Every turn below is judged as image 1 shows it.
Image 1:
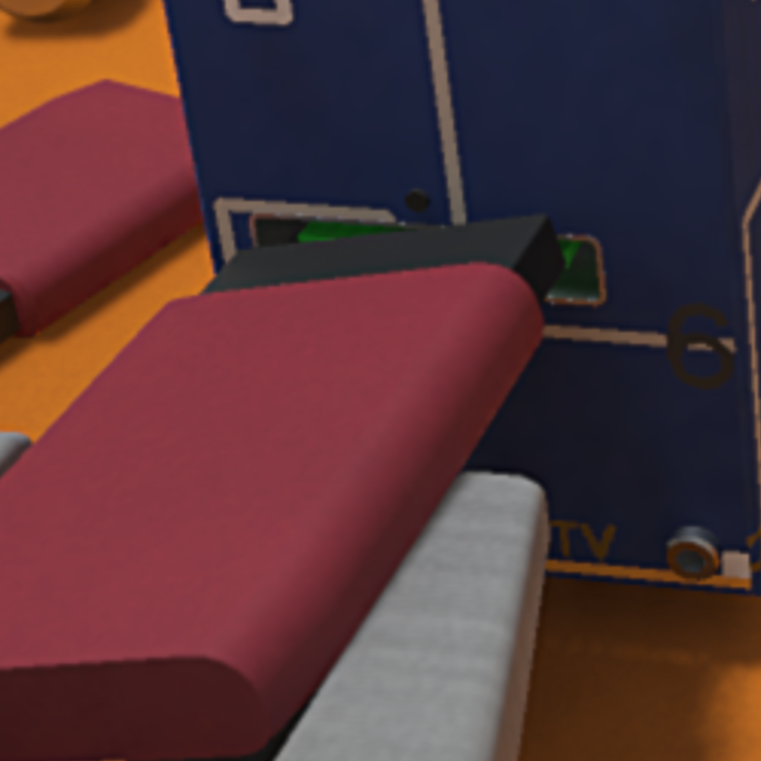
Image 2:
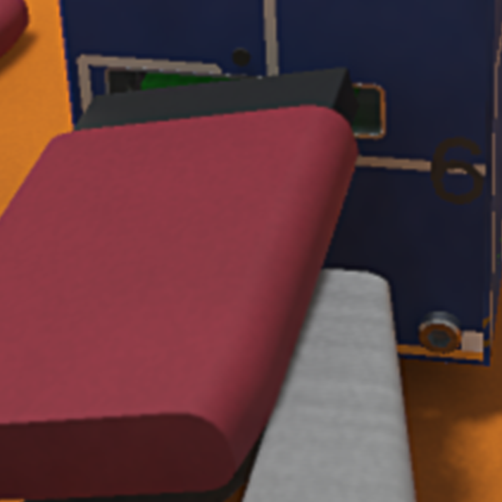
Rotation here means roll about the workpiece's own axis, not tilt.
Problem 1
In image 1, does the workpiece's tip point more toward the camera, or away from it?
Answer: away
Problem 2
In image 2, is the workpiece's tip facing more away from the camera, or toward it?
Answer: away
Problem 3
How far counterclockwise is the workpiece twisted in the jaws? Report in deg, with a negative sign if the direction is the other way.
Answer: 13
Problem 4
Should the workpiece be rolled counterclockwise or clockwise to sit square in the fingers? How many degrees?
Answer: clockwise, 13°
